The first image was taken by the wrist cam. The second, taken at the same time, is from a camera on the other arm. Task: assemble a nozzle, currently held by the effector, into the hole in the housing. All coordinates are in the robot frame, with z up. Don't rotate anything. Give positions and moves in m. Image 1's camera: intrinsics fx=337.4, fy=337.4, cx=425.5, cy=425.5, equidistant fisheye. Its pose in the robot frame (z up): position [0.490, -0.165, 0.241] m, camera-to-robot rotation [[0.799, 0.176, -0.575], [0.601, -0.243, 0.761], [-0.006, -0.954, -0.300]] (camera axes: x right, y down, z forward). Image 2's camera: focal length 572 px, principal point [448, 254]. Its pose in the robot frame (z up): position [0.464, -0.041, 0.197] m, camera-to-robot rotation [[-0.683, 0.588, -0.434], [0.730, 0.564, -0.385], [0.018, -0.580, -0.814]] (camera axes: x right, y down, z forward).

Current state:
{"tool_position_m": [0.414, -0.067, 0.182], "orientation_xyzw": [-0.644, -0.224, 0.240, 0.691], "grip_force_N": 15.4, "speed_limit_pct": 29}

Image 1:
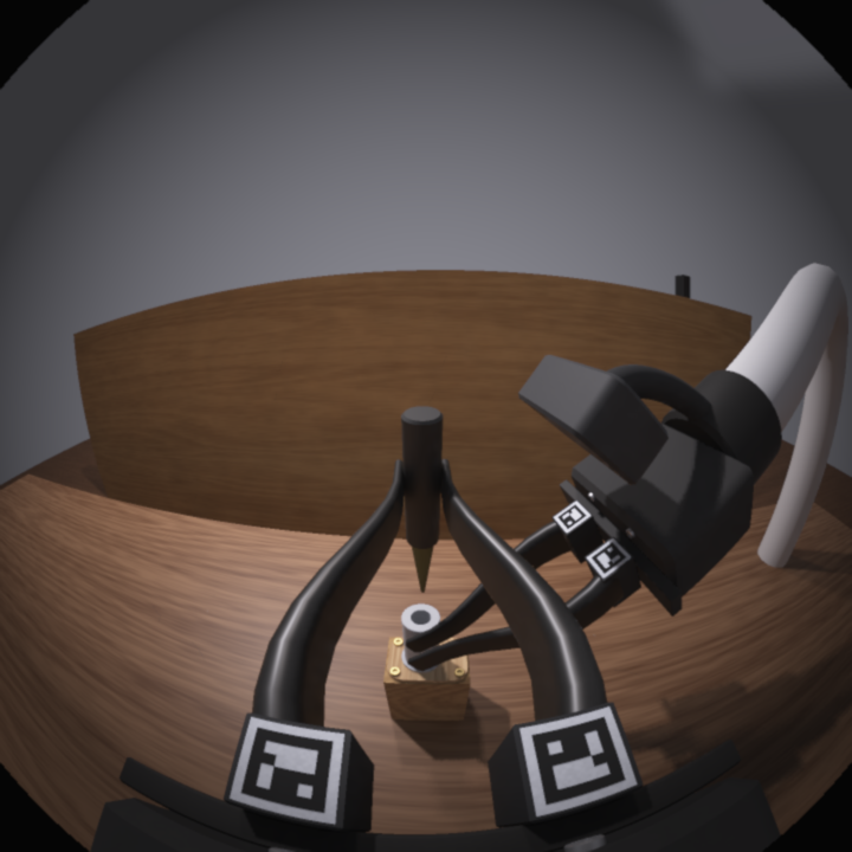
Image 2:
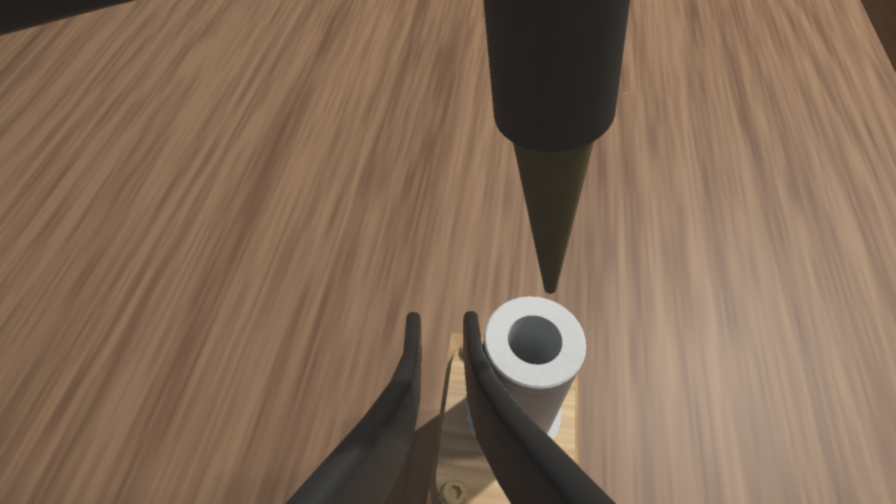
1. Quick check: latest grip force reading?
15.4 N
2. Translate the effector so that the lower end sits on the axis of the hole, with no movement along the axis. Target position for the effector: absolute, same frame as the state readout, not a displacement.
[0.413, -0.068, 0.182]
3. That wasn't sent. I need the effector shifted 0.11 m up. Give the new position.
[0.414, -0.067, 0.292]
